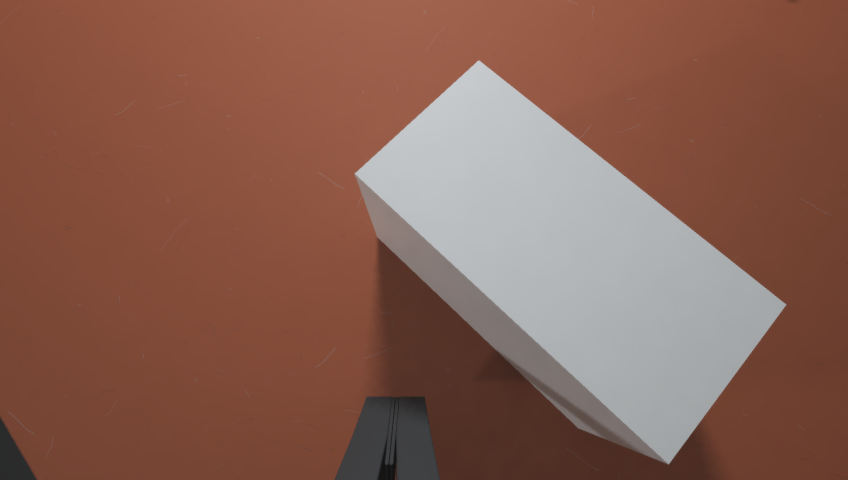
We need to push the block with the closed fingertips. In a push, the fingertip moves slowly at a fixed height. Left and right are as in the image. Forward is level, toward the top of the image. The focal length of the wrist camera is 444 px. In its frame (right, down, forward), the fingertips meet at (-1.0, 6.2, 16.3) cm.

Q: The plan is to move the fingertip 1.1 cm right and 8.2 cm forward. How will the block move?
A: It slides, and turns clockwise by about 25° (seen from above).
